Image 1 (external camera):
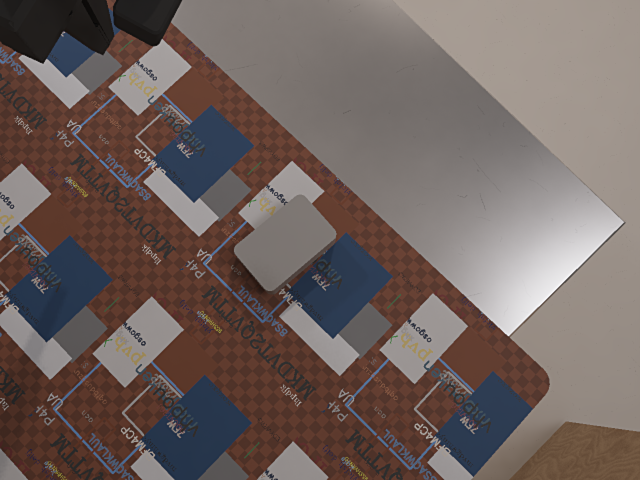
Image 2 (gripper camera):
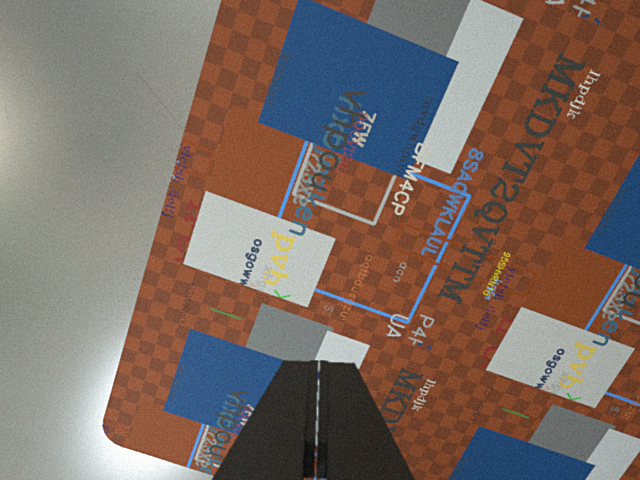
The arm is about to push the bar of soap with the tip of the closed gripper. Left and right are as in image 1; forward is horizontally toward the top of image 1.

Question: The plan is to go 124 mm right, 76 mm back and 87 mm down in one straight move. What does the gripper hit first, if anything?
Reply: Nothing
